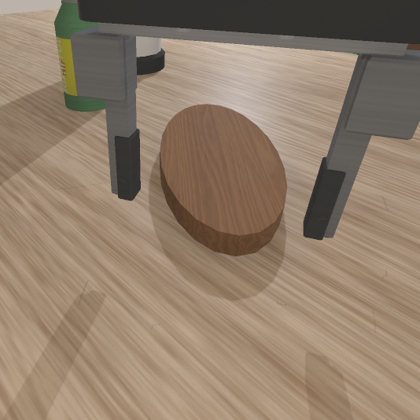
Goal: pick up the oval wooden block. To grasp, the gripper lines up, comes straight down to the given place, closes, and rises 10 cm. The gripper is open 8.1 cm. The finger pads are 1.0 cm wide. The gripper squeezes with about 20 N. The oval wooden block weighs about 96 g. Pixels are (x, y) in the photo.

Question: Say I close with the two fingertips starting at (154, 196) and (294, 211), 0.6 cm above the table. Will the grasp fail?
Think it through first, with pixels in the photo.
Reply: Way in: clear.
The fingers overlap it by 0.8 cm from their tips.
Width at the pads: 6.8 cm
Once gripped, the pads press on it about 15° from head-on.
Weight: about 96 g
Center of mass: (217, 159), 5.4 cm horizontally from the middle of where it's gripped
The pads can hold that.
Answer: No.
